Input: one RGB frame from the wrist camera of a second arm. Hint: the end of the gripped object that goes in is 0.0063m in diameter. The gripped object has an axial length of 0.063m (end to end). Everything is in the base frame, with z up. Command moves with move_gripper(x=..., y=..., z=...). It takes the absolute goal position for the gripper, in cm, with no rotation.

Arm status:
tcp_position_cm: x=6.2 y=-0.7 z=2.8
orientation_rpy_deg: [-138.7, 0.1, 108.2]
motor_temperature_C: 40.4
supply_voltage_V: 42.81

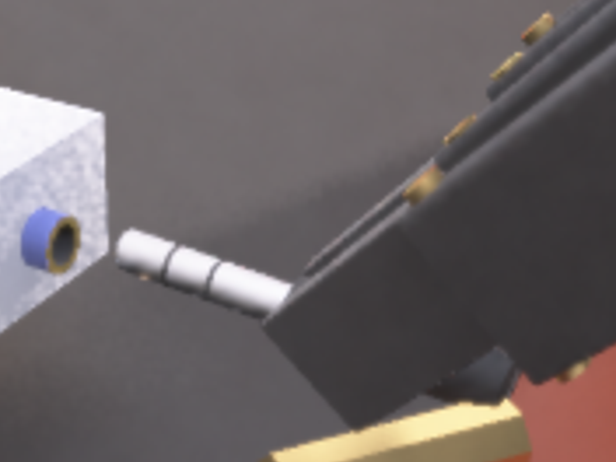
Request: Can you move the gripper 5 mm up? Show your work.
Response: Now at x=6.2 y=-0.7 z=2.8
Move by x=0.0 y=0.0 z=0.5
x: 6.2 + 0.0 = 6.2
y: -0.7 + 0.0 = -0.7
z: 2.8 + 0.5 = 3.3
Answer: move_gripper(x=6.2, y=-0.7, z=3.3)
